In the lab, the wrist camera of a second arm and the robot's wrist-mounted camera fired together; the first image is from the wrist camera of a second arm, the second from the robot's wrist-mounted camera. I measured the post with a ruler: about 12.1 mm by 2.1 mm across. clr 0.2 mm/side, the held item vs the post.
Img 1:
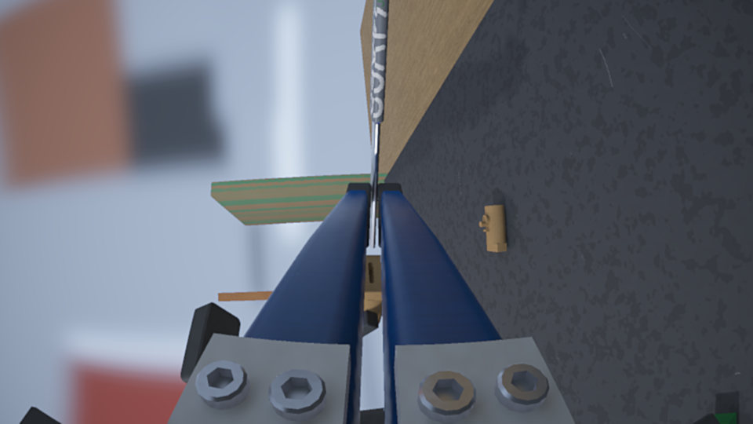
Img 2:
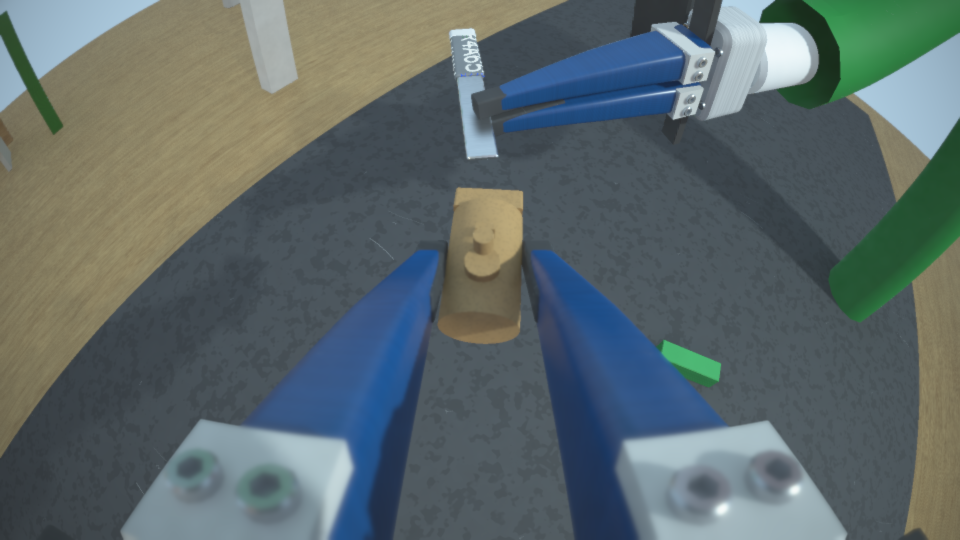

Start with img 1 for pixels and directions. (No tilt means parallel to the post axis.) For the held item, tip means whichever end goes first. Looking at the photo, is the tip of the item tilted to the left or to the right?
To the right.

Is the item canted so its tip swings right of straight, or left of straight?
Right

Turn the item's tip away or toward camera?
away
